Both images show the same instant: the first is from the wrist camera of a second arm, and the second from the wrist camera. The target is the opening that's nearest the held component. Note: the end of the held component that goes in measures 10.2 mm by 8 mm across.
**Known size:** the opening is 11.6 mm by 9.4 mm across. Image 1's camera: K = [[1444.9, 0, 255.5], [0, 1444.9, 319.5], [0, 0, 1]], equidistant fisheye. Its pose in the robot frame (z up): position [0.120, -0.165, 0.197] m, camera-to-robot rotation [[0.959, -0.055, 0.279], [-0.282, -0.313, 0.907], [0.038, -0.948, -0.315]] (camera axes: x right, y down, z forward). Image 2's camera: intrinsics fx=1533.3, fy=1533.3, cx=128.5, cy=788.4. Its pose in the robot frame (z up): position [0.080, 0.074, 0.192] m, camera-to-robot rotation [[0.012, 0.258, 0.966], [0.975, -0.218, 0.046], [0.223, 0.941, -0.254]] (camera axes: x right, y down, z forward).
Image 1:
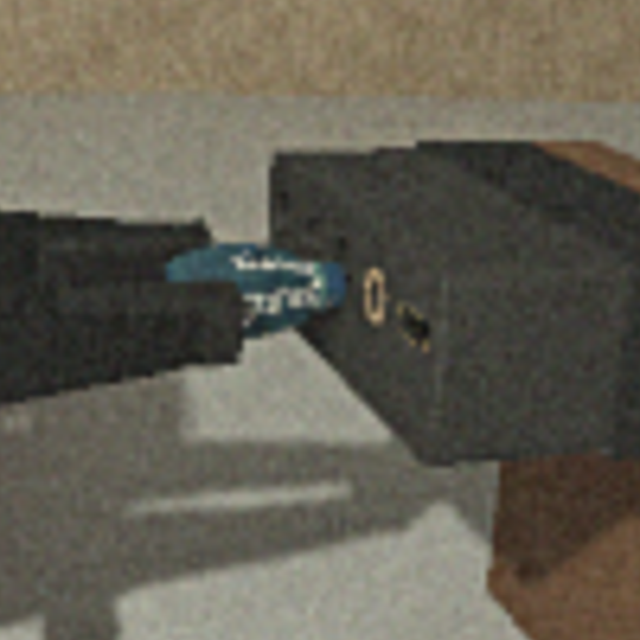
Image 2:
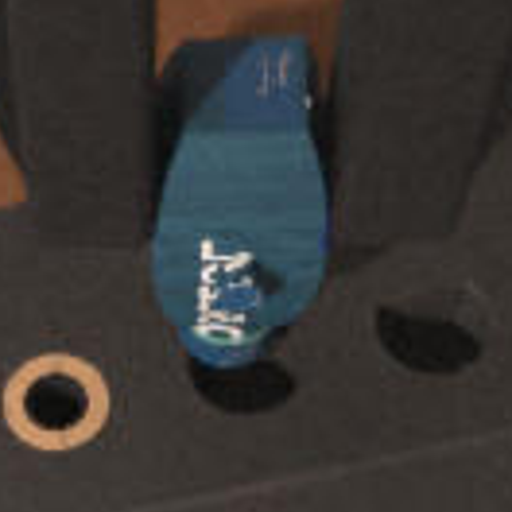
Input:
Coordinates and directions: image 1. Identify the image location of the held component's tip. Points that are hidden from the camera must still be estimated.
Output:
[336, 285]
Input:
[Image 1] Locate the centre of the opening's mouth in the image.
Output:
[341, 266]
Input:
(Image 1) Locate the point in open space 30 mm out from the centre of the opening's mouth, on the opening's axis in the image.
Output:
[199, 272]
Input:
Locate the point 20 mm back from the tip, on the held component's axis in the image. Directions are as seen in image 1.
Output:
[243, 290]
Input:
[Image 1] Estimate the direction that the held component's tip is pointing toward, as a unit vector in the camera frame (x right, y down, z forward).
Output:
[0.96, -0.06, 0.29]
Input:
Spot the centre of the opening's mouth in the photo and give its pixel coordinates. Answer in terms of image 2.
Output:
[246, 361]
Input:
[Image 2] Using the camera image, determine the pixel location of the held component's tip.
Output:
[227, 325]
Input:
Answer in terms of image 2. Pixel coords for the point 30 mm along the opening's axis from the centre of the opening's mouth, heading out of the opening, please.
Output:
[268, 171]
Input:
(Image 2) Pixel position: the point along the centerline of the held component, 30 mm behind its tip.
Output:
[242, 127]
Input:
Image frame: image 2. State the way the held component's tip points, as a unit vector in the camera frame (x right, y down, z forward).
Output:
[0.02, 0.26, 0.97]
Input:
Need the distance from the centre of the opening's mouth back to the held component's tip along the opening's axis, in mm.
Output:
1.1 mm
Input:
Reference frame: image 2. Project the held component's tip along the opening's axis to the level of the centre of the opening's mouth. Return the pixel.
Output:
[227, 331]
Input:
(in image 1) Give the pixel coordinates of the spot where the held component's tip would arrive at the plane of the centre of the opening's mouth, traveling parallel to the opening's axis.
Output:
[341, 285]
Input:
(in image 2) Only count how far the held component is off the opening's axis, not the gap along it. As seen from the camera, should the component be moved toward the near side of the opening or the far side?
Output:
near
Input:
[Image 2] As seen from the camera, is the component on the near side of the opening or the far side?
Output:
far
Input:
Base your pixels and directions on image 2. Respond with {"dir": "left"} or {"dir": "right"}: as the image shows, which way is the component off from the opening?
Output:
{"dir": "left"}
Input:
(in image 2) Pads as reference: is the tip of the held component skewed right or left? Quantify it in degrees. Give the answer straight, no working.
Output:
right, 1 degree
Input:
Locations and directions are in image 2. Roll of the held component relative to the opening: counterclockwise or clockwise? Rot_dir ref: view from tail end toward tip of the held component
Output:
clockwise
